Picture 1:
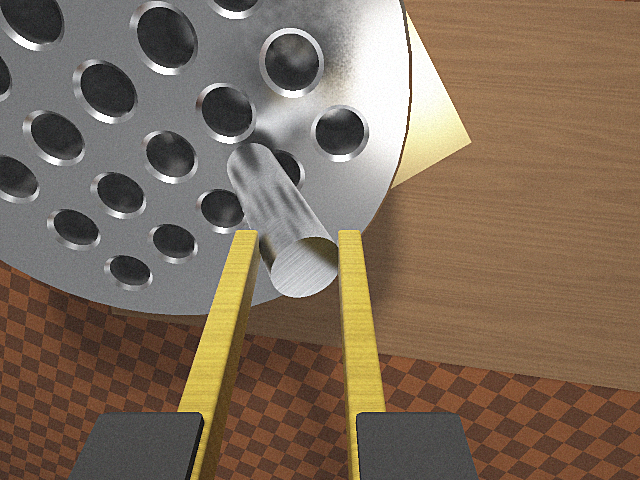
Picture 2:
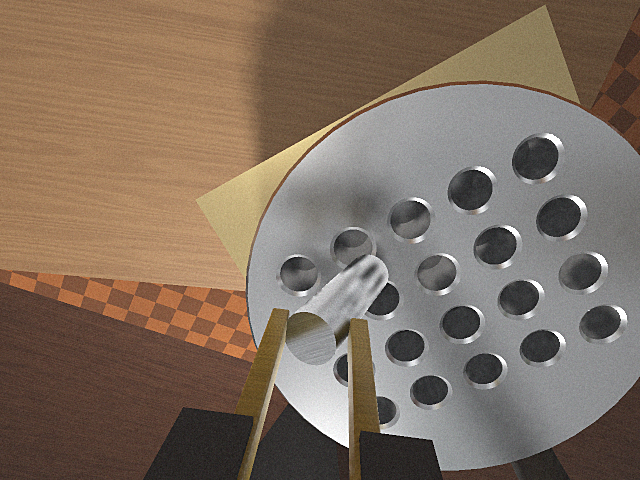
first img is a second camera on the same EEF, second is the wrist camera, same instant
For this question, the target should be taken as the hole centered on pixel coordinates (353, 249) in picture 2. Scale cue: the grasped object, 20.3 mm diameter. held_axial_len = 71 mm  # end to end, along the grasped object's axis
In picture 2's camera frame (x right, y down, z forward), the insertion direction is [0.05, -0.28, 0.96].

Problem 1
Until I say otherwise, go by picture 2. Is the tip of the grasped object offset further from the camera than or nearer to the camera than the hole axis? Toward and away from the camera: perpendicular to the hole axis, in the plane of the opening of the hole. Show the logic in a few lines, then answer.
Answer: Picture 2: tip at (368, 273), hole at (353, 249)
Picture 1: tip at (251, 166), hole at (277, 175)
Let g be the gap along the axis, d the offset away from picture 2's camera, and s the offset to the right in picture 2
s ≈ 6.6 mm
In picture 2 it looks 12.9 mm out along the axis: 0.33 g + 0.94 d - 0.05 s = 12.9
In picture 1 it looks -1.1 mm out along the axis: 0.45 g - 0.78 d + 0.43 s = -1.1
Solving: g = 9.7 mm, d = 10.7 mm
=> further
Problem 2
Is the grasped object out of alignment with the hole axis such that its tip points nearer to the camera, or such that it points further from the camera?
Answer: further
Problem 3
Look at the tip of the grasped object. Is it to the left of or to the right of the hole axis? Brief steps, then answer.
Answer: Tip at (368, 273), hole at (353, 249)
Gap along the axis ≈ 9.7 mm
Pushed straight in, it lands at (367, 266)
Its miss has a component of 12.6 px to the right
Scale that way ≈ 1.89 px/mm
Offset = 12.6 / 1.89 = 6.7 mm
=> right
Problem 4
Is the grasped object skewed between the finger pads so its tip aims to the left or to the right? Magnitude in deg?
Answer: right, 21 degrees
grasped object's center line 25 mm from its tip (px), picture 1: (266, 193)
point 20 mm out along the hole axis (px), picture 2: (354, 262)
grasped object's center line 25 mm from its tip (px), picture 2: (352, 291)
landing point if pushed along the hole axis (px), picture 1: (255, 157)
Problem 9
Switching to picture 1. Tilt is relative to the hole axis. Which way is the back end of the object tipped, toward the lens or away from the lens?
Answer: Toward the lens
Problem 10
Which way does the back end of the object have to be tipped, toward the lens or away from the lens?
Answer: Away from the lens
